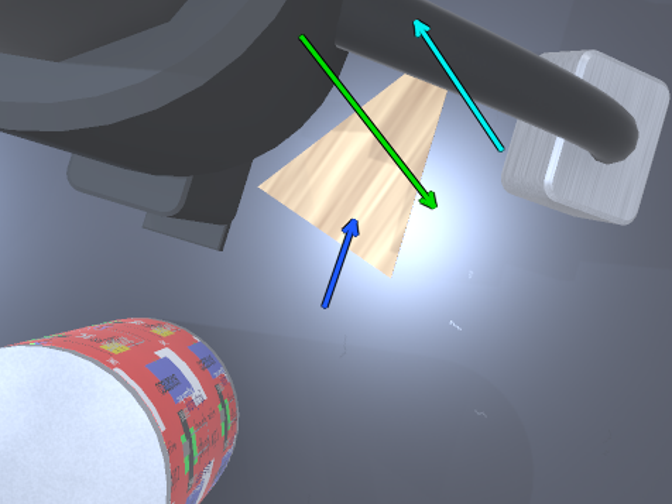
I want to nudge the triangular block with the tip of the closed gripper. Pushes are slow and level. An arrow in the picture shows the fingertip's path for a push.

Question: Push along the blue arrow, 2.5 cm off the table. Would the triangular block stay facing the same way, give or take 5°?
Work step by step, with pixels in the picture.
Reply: The push goes from (324, 306) to (353, 221).
In the picture, it goes mostly up.
The center of mass is at (373, 168).
The push's line passes through the center of mass.
Pushing up, through the center of mass, slides it with almost no turn.
Answer: Yes
